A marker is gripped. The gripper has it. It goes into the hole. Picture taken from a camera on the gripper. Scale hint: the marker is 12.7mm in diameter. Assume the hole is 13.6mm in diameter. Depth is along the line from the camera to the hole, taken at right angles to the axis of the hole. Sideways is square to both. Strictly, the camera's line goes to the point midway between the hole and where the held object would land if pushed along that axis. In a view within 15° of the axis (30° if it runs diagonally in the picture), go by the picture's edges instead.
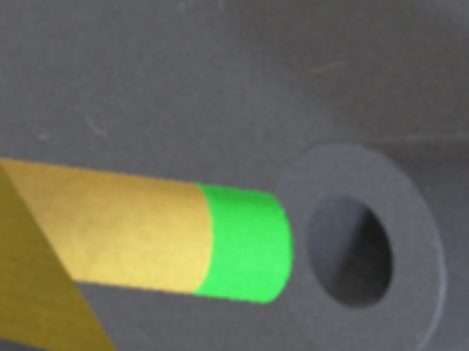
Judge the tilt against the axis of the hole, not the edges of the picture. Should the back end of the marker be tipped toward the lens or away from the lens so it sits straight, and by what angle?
Toward the lens, 17.6°

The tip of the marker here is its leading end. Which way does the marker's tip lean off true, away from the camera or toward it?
Toward

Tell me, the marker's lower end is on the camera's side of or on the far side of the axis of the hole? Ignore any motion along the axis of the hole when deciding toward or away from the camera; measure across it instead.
far side

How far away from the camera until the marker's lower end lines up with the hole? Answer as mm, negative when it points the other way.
-1.8

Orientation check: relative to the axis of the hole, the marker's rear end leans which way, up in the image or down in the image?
up
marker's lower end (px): [270, 247]
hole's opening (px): [348, 251]
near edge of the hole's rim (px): [391, 247]
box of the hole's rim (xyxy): [306, 195, 393, 308]
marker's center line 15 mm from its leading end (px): [159, 233]
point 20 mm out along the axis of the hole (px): [237, 263]
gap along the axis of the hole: 11.9 mm
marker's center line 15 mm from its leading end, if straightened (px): [182, 255]
